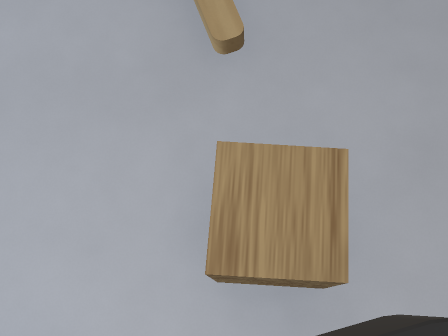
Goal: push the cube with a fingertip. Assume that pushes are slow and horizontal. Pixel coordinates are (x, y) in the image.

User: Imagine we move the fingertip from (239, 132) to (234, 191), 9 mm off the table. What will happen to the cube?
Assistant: It slides, and turns counterclockwise by about 20° (seen from above).

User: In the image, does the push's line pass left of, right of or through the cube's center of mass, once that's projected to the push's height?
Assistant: Left of it

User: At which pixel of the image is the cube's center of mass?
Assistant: (275, 222)
